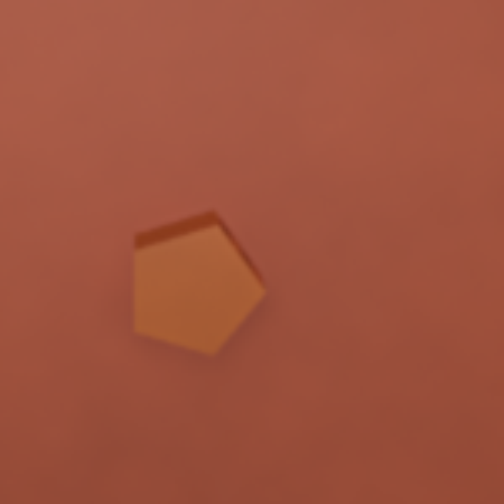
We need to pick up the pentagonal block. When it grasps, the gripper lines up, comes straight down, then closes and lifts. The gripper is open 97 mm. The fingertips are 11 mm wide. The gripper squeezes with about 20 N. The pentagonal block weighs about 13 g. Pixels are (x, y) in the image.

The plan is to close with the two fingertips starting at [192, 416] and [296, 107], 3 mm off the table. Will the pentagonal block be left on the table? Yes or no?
No
